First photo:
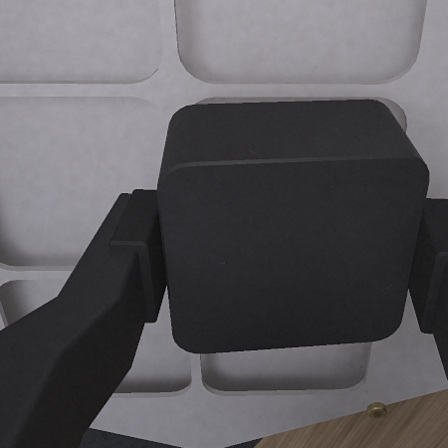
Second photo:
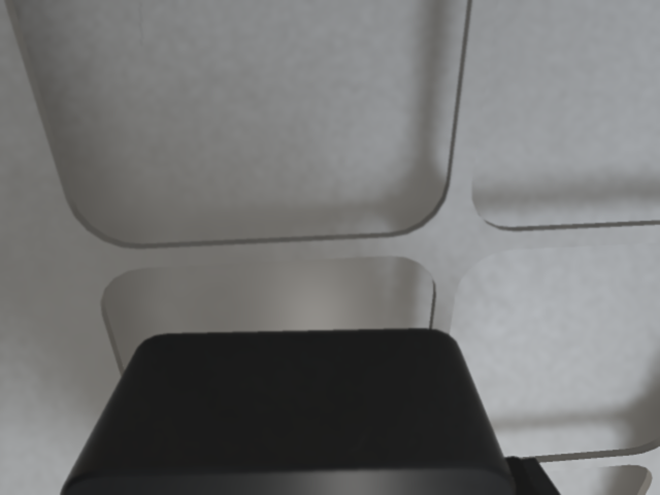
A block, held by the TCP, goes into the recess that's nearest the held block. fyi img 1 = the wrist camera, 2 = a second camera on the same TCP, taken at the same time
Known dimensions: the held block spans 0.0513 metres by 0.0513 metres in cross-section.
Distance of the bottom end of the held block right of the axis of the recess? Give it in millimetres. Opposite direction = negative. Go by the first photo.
-3.3

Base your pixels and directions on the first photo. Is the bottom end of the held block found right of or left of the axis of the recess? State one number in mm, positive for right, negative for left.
-3.3

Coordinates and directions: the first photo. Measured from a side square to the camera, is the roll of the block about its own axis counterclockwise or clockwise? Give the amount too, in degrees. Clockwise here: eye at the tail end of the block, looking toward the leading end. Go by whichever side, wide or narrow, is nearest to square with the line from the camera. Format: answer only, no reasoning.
Clockwise, 9.5 degrees

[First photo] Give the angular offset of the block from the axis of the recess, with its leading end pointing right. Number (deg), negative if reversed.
-3.5

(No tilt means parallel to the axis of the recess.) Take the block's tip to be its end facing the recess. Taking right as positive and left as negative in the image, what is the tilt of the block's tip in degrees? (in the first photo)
-3.5°

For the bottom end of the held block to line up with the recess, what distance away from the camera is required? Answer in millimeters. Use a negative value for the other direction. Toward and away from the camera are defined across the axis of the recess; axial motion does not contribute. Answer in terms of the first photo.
5.6

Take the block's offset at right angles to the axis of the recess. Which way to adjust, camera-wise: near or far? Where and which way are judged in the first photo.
Far.
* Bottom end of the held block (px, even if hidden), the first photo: (280, 193)
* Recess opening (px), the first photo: (293, 190)
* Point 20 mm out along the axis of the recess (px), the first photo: (299, 244)
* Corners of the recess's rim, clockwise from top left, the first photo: (181, 96), (411, 97), (384, 267), (193, 269)
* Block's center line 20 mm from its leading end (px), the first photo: (290, 252)
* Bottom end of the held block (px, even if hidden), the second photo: (303, 442)
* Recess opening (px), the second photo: (280, 389)
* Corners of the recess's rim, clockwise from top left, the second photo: (88, 270), (441, 253), (414, 472), (157, 493)
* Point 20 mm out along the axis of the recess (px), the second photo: (278, 490)
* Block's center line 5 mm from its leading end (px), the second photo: (302, 468)
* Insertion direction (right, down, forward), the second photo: [-0.08, -0.47, 0.88]
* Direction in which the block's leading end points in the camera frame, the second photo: [-0.02, -0.47, 0.88]
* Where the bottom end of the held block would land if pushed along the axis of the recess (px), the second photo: (302, 407)
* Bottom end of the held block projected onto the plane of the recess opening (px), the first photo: (278, 174)

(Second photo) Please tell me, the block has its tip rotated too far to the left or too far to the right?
Too far to the right.

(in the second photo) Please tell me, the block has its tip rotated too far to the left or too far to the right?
Too far to the right.
